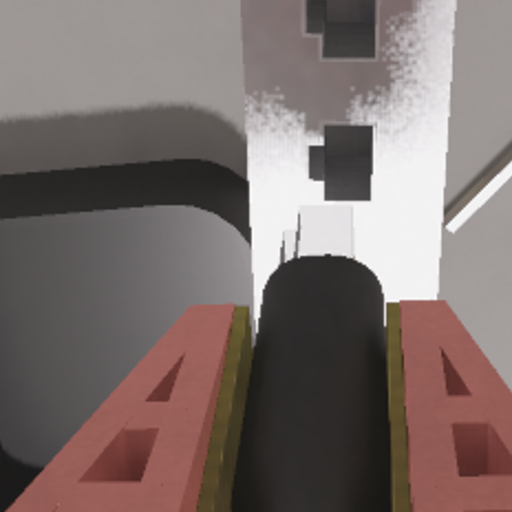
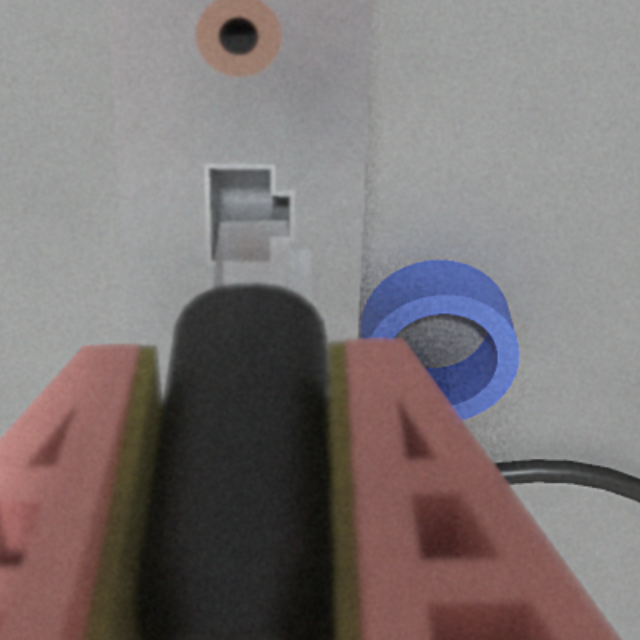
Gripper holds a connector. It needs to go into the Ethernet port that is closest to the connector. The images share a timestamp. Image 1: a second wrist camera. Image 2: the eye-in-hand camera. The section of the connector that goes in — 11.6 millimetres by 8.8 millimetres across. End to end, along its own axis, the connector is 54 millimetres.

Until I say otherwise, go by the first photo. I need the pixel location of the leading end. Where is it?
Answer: (328, 244)
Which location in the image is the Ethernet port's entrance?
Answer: (347, 163)
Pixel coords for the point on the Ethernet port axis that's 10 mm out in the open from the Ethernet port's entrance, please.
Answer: (347, 196)
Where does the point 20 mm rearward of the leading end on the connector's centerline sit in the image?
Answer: (322, 335)
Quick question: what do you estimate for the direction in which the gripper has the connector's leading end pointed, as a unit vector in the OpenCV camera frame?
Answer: [0.01, -0.51, 0.86]
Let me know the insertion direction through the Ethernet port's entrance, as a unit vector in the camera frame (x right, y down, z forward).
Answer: [0.01, -0.51, 0.86]
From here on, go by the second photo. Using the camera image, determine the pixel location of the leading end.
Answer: (256, 270)
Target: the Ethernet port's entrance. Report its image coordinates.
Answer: (240, 215)
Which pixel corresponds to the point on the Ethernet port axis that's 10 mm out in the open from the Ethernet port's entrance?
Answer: (236, 259)
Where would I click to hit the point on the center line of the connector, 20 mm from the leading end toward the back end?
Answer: (249, 385)
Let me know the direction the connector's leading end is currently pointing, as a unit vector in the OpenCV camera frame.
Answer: [0.01, -0.51, 0.86]
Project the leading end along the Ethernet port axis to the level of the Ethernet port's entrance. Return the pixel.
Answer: (260, 192)
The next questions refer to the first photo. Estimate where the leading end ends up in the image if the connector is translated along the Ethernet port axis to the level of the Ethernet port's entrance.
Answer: (331, 182)
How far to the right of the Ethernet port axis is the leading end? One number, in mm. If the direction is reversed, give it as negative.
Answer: -2.2
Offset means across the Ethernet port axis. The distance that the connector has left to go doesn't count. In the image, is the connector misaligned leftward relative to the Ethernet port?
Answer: Yes
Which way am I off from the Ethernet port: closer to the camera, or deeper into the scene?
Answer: Deeper into the scene.
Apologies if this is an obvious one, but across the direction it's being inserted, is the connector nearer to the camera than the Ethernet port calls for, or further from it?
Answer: further
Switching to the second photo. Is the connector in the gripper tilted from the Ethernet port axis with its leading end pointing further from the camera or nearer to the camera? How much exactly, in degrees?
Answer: 0°
